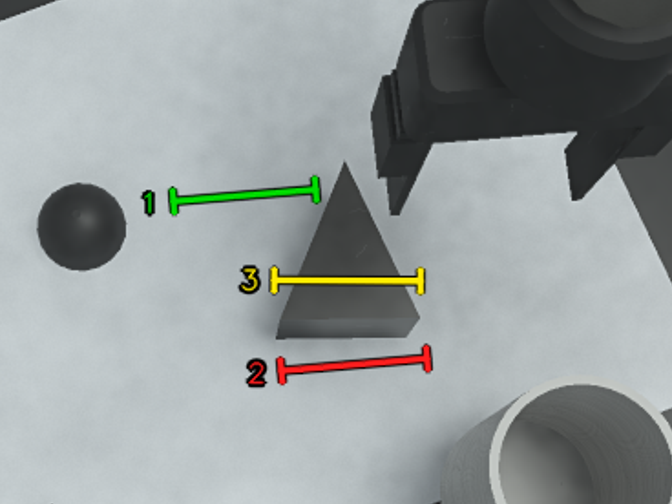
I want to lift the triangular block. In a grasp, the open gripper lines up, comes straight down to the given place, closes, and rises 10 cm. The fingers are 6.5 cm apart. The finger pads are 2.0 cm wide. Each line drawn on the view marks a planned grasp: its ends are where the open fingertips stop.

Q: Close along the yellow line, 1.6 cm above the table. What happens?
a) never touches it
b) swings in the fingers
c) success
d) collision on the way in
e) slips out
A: c
